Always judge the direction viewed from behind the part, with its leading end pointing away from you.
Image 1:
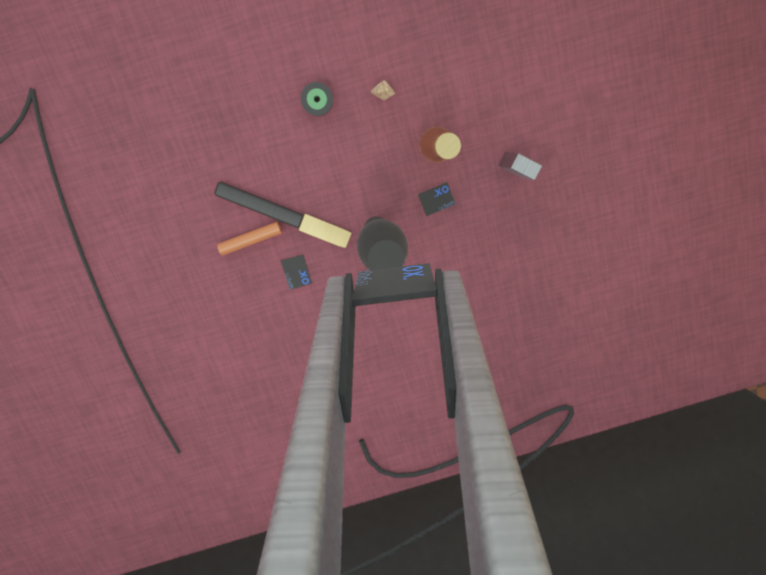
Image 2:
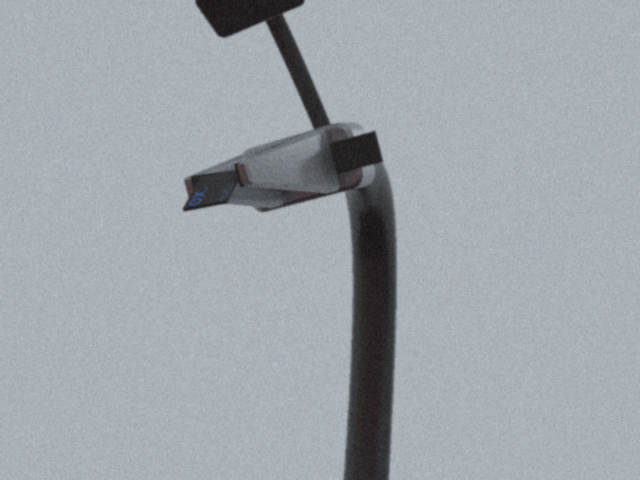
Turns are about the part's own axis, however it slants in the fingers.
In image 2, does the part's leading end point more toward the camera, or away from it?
toward
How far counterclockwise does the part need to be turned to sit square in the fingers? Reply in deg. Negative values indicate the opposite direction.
-4
